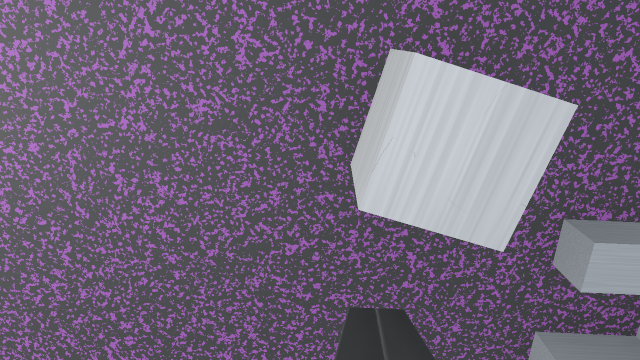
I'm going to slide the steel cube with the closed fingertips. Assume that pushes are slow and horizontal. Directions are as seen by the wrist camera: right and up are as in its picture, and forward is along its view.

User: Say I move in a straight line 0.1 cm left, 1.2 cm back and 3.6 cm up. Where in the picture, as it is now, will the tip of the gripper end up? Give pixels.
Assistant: (376, 172)

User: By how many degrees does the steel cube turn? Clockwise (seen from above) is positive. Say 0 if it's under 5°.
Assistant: 10

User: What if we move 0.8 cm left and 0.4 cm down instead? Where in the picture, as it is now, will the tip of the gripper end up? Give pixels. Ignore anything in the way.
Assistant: (339, 340)
